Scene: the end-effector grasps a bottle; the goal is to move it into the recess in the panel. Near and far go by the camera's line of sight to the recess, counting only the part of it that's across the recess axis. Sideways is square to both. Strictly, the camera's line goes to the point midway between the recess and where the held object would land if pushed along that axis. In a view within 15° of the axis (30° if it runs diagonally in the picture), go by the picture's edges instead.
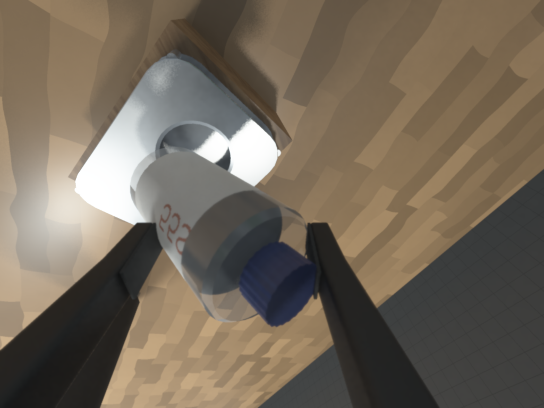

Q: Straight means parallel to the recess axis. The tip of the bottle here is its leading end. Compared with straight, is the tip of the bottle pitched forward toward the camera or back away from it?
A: The tip is pitched back away from the camera.
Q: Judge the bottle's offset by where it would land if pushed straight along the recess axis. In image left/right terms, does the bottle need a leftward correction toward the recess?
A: No
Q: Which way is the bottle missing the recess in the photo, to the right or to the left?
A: It's missing it to the left.
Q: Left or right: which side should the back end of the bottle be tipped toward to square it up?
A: Left
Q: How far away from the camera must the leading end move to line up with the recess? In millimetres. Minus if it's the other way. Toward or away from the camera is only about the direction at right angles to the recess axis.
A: -4.0
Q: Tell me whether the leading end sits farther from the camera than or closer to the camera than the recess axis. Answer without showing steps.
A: Farther
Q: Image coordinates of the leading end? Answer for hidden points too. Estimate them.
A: [172, 184]
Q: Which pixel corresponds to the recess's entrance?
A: [196, 158]
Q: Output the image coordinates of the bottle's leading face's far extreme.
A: [171, 216]
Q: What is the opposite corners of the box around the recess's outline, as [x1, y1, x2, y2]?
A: [159, 124, 230, 187]
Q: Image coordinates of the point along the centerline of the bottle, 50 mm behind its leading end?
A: [221, 229]
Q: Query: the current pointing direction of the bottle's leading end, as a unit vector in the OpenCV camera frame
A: [-0.64, -0.39, 0.67]
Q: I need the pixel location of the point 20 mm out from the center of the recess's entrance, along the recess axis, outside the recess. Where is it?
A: [193, 175]
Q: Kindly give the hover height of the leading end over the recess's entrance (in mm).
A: 27.4 mm
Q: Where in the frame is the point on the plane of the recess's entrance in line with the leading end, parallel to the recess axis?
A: [179, 160]
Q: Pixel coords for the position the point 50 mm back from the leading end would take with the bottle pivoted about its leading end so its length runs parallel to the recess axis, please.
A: [152, 261]
